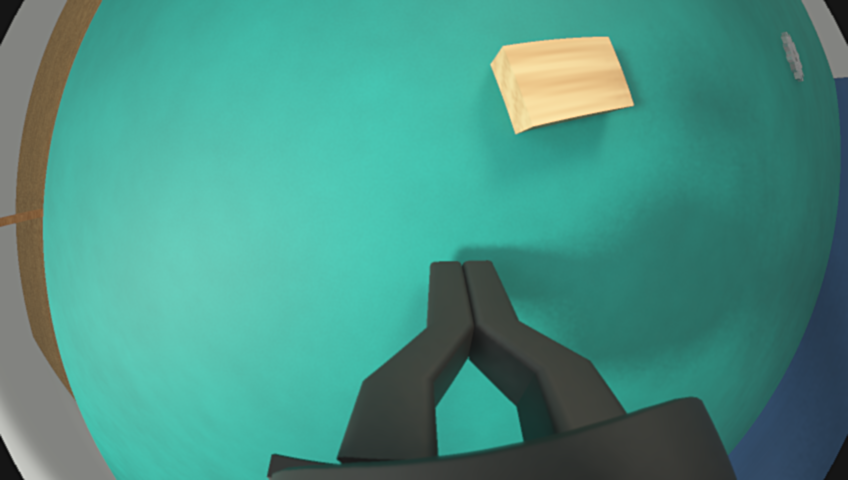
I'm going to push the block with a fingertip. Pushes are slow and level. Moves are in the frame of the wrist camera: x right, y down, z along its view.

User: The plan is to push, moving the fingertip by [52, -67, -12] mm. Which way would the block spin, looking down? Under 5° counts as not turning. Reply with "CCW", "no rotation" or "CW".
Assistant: CCW

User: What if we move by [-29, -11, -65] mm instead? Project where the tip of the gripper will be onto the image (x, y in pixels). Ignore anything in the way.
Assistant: [266, 267]

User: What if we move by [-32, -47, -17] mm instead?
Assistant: [353, 123]

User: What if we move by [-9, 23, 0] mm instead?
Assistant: [432, 350]

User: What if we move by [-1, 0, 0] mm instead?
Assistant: [456, 283]

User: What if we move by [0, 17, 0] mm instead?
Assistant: [458, 333]
